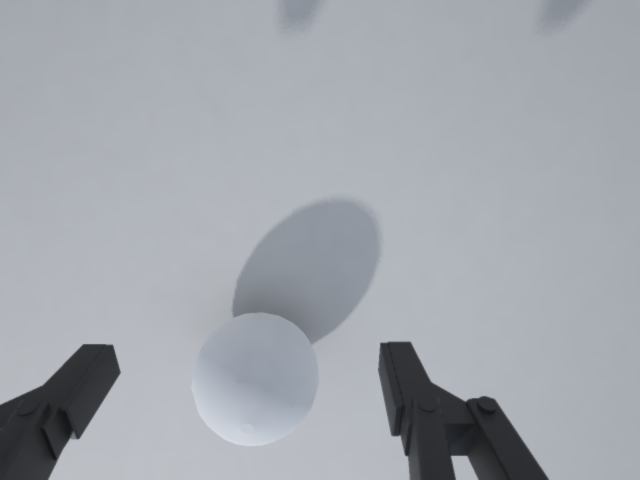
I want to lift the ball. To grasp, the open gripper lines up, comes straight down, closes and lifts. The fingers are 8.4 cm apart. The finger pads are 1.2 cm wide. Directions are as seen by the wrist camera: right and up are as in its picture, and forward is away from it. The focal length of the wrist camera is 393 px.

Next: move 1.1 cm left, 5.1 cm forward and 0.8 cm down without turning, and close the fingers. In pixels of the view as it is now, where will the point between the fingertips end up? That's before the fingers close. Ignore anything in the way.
[245, 342]

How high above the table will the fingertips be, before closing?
4.1 cm

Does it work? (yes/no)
no
